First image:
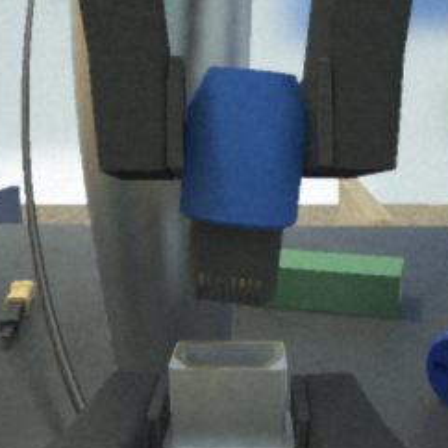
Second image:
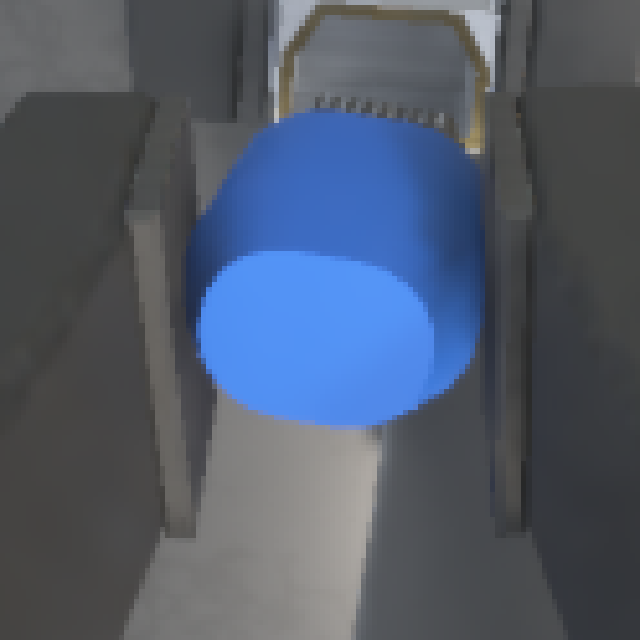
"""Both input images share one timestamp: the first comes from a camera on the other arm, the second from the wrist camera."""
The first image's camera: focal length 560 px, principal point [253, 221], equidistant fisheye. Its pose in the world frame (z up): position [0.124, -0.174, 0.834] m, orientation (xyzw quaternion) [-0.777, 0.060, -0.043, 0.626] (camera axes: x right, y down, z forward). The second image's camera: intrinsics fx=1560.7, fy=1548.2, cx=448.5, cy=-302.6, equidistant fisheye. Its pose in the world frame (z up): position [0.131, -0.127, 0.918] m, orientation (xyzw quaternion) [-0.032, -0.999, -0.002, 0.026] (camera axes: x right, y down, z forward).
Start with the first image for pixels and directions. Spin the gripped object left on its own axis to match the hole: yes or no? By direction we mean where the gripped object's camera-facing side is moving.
no
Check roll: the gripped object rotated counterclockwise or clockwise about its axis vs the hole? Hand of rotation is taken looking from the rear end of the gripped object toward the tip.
clockwise
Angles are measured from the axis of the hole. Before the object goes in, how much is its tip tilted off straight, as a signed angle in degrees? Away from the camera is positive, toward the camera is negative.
+4.6°
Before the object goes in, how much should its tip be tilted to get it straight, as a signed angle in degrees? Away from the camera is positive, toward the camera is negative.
-4.6°
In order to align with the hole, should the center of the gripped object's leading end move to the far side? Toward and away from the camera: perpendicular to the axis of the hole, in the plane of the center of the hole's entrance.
no
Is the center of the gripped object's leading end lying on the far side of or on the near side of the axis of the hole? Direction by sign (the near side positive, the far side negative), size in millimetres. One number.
-4
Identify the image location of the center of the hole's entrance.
[228, 354]
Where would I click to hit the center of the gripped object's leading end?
[230, 293]
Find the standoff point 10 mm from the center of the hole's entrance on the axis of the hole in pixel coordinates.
[228, 291]
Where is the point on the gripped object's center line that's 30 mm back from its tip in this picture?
[249, 97]
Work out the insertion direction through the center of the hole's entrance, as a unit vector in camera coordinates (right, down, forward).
[0.00, 0.99, 0.12]
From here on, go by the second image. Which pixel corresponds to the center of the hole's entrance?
[384, 77]
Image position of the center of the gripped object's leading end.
[378, 159]
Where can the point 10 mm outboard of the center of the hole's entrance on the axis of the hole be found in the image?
[384, 121]
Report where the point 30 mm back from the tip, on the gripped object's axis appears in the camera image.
[324, 314]
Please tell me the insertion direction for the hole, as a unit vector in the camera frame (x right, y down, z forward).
[-0.04, -0.09, 0.99]
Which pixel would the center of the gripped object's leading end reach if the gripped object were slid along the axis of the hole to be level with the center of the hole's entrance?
[379, 118]
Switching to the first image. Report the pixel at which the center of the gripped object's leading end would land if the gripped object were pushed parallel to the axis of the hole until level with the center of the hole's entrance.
[231, 346]
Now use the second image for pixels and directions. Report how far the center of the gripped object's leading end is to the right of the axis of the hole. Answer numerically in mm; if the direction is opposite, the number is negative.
0
